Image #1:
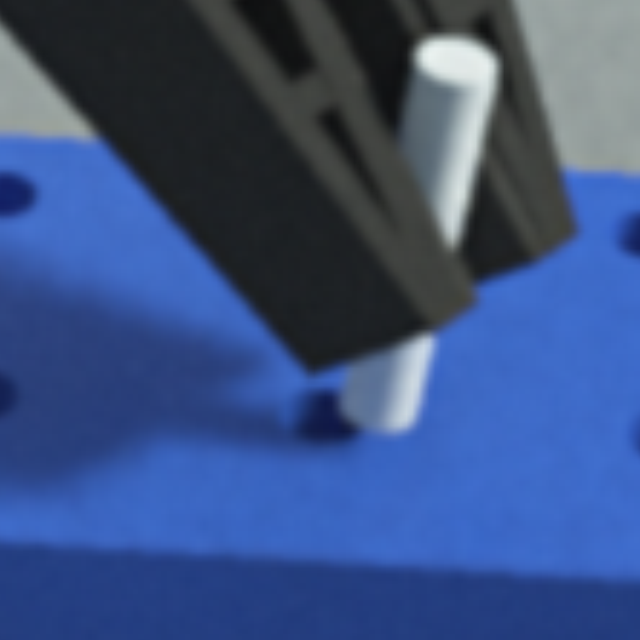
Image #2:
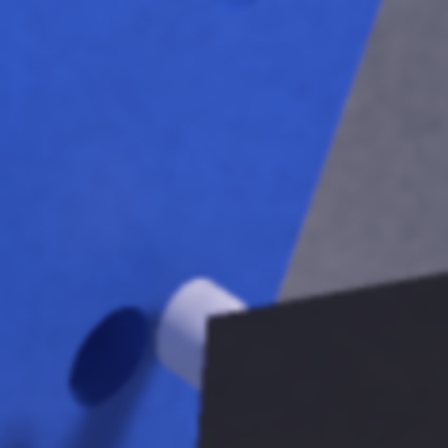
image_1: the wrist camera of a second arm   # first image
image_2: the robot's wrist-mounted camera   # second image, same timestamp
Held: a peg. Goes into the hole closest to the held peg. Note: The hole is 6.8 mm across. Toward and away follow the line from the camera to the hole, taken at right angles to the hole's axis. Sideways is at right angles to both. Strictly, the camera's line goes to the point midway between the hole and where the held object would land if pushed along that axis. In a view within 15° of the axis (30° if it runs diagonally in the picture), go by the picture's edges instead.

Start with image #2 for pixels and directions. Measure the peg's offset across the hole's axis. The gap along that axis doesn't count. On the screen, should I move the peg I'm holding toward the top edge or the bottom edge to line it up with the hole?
bottom

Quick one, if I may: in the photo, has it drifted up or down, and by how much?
Up, 4.6 mm

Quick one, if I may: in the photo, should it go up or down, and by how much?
Down, 4.6 mm

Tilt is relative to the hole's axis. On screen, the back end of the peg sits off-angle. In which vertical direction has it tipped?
Up

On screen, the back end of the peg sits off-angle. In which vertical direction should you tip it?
Down

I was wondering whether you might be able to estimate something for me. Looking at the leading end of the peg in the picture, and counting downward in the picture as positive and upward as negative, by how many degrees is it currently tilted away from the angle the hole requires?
+5°
